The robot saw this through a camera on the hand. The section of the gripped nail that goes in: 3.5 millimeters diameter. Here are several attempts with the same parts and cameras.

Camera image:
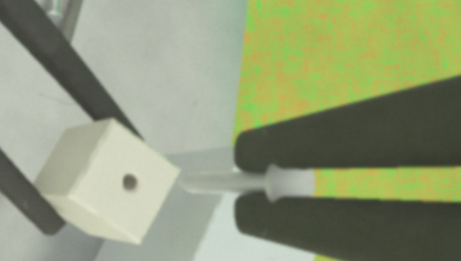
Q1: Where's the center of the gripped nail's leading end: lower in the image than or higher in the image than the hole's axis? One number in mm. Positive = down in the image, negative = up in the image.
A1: 0.0
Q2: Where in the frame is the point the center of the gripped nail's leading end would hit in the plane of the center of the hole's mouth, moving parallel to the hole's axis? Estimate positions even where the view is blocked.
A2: (116, 182)

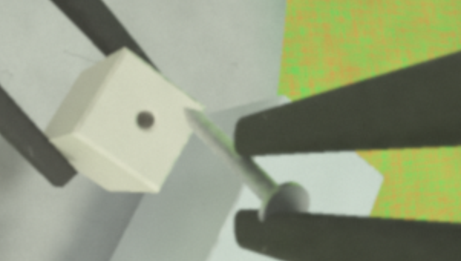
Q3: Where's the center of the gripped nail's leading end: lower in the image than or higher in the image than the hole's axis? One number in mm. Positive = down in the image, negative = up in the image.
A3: -0.4
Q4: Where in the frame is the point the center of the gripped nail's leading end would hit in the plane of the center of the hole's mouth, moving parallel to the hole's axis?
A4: (160, 114)
